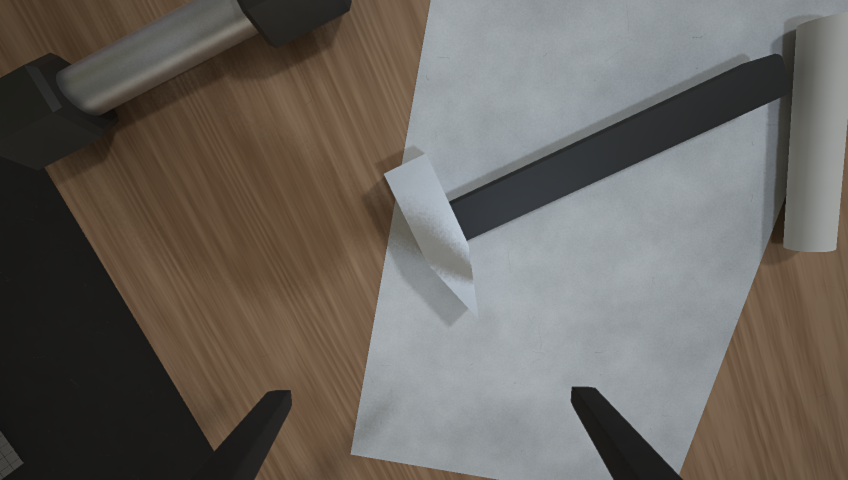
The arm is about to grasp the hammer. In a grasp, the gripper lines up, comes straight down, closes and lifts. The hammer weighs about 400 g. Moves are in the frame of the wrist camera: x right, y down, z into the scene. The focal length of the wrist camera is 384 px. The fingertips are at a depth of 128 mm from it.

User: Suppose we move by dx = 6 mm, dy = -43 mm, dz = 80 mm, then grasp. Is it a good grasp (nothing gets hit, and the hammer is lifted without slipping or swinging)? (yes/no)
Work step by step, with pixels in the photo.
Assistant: Open fingertips: [353, 257] and [525, 254]
Their height above the table: 28 mm
Way in: clear.
Between the pads: nothing. They close 3 mm short of it.
Answer: no
